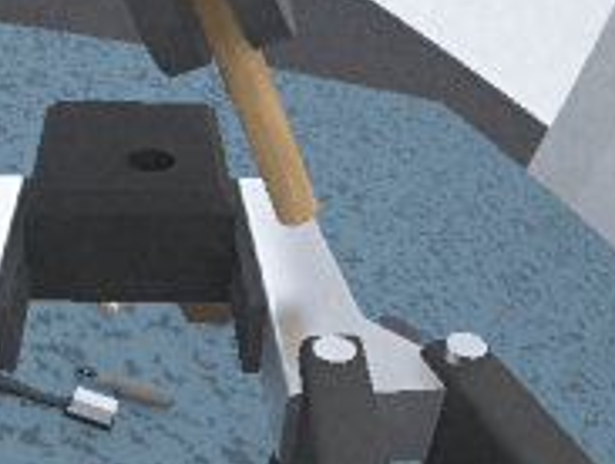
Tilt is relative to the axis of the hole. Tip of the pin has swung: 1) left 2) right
2
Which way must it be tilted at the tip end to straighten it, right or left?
left
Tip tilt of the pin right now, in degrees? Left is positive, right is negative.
-24°
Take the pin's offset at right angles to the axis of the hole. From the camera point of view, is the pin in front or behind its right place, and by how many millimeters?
In front, 14.5 mm
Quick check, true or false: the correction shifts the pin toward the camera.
False
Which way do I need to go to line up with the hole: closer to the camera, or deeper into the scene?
Deeper into the scene.
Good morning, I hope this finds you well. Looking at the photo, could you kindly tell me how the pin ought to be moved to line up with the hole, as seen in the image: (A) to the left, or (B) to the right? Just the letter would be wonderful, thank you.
A
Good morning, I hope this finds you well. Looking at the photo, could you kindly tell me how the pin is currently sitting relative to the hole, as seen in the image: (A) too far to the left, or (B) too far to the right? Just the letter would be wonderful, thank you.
B
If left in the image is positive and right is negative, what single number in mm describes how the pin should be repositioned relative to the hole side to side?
+20.1 mm
